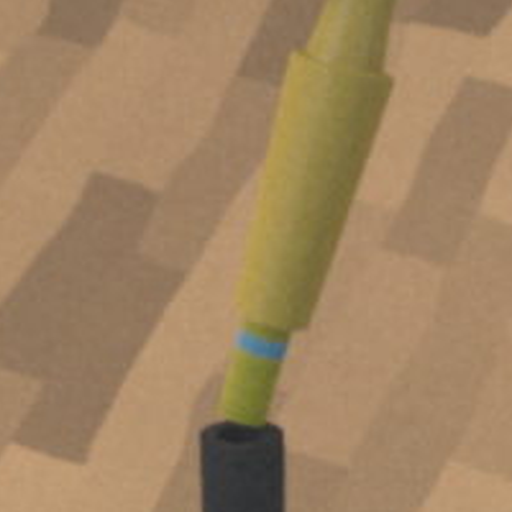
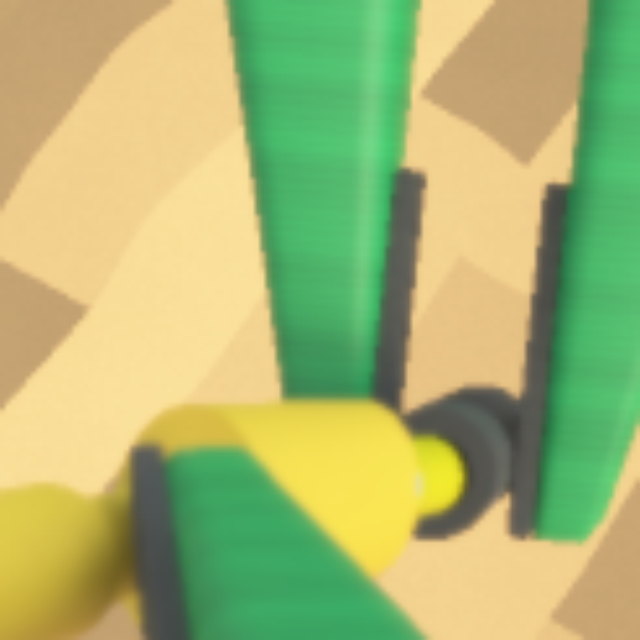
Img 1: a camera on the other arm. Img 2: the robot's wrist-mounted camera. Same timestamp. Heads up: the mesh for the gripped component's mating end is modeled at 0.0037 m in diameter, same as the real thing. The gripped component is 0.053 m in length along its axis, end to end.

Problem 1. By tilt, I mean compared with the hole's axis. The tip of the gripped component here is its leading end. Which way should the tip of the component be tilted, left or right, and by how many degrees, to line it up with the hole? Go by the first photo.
Right, 17 degrees
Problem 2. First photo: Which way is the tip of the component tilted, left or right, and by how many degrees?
Left, 17 degrees
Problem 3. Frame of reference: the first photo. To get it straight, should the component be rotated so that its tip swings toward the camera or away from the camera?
Away from the camera
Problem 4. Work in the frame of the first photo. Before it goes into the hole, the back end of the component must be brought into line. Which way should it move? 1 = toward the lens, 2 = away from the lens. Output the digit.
1
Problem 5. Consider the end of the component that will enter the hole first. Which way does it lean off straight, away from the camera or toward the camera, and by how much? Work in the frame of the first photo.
Toward the camera, 4°
